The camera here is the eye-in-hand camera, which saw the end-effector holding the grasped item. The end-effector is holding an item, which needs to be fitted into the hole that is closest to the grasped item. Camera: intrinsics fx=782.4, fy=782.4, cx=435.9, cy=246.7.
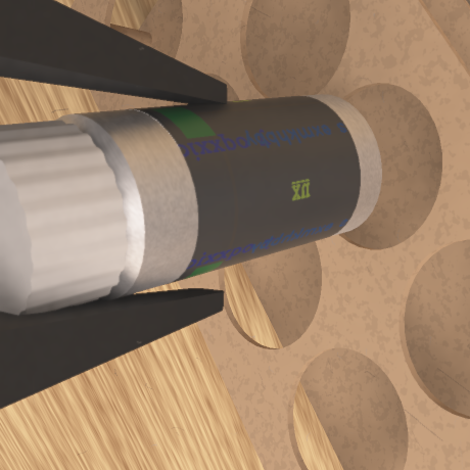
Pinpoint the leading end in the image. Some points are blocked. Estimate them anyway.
(335, 163)

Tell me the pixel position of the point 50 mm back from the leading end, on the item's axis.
(81, 210)

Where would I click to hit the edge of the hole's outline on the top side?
(381, 83)

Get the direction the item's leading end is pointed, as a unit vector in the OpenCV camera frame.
[0.58, -0.21, 0.79]

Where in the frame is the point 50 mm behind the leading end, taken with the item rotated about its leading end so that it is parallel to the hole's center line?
(77, 138)

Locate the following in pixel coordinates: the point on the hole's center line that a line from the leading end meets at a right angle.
(341, 163)

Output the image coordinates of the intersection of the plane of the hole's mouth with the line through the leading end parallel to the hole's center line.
(368, 166)

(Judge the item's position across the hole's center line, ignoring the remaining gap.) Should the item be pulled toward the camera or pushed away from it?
pulled

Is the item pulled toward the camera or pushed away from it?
pushed

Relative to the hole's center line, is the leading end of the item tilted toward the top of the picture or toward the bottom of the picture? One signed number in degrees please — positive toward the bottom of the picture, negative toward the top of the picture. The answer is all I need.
-11

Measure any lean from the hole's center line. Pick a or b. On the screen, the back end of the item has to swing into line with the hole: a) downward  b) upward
b
